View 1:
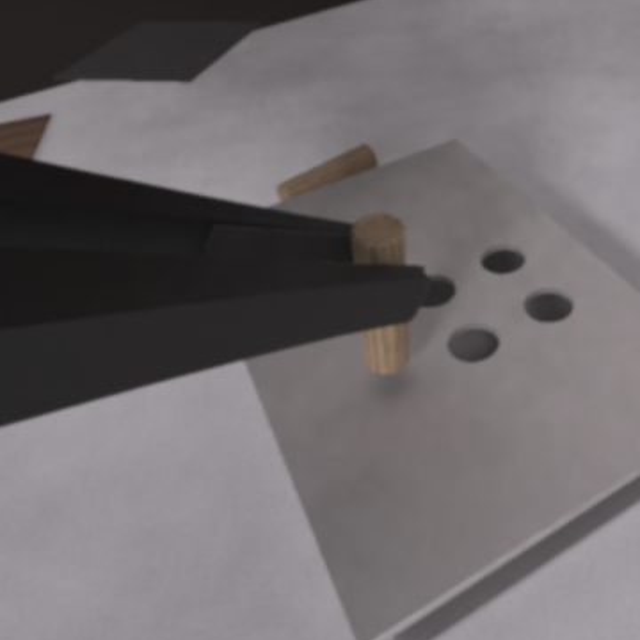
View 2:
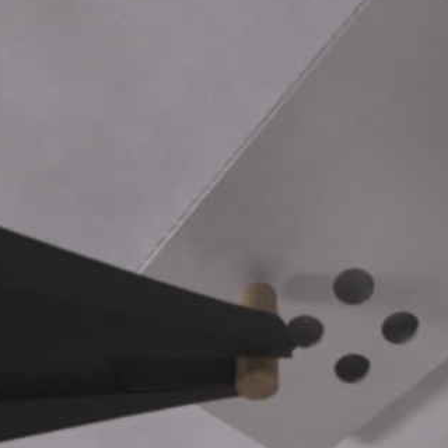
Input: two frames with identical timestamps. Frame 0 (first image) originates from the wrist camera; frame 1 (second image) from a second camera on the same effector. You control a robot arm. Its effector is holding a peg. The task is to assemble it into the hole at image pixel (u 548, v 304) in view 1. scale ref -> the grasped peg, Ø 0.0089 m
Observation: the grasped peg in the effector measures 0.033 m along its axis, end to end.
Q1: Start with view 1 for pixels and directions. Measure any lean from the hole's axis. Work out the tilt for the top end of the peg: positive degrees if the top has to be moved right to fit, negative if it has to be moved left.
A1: -8°

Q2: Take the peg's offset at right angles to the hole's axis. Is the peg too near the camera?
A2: Yes

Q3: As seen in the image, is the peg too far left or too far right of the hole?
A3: Too far left
